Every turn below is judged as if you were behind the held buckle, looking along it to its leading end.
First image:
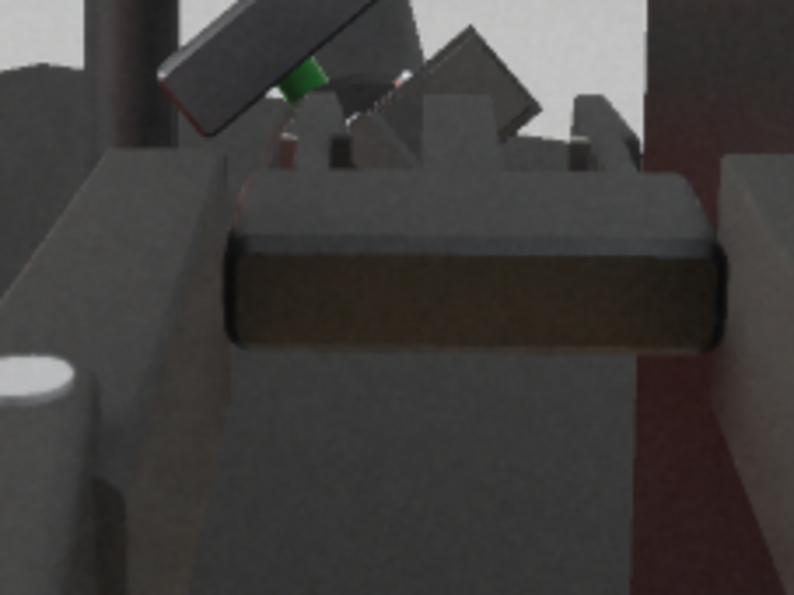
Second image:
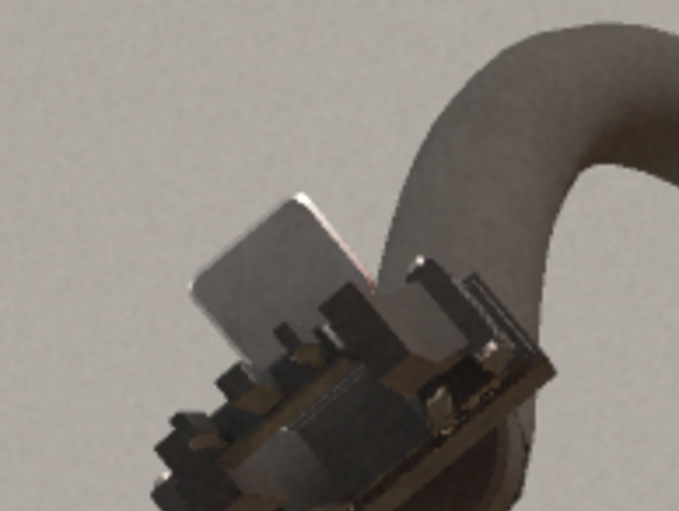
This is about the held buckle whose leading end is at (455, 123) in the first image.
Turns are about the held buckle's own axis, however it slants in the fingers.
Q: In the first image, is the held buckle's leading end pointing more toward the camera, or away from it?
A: Away
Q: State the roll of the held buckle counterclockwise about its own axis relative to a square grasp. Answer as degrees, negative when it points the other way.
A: 0
